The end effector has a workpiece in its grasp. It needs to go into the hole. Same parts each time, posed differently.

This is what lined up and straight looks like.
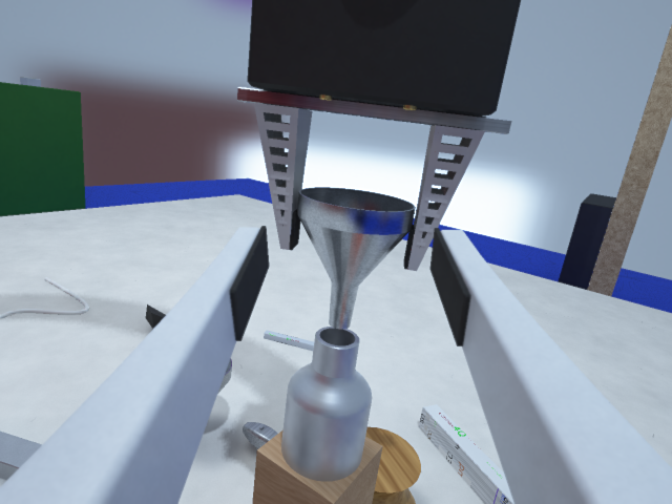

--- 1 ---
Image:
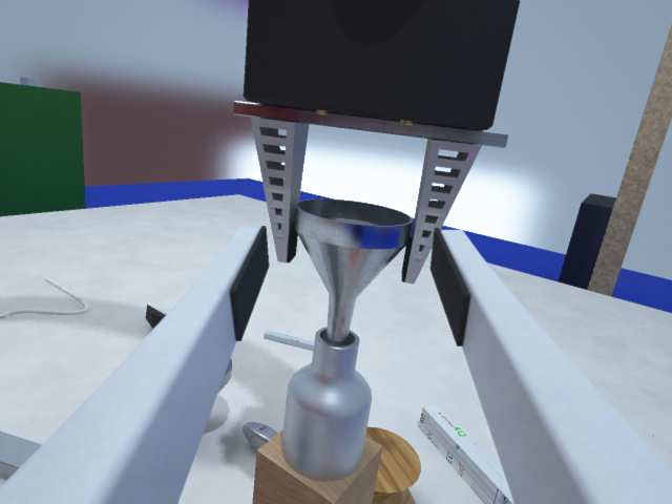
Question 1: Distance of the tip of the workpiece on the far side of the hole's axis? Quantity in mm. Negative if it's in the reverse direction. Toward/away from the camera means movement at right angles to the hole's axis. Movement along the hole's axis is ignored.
-2.2

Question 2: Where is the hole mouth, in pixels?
[337, 336]

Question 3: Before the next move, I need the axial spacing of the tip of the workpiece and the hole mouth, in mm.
1.5 mm
